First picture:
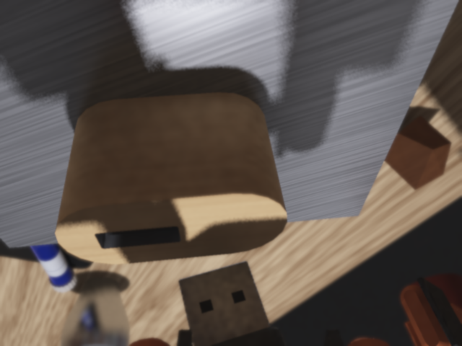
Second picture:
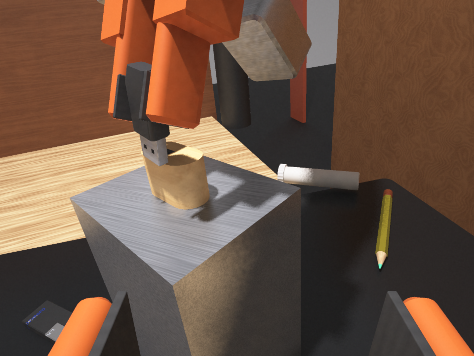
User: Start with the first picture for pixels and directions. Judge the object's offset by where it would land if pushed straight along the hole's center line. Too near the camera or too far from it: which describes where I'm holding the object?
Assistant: Too far from it.
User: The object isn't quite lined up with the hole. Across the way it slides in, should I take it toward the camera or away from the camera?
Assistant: toward
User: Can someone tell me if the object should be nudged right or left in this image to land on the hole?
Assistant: It should be nudged left.
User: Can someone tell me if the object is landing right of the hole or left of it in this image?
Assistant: It's landing right of it.
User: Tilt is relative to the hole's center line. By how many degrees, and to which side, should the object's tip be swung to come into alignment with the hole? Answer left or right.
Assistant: 11 degrees, right
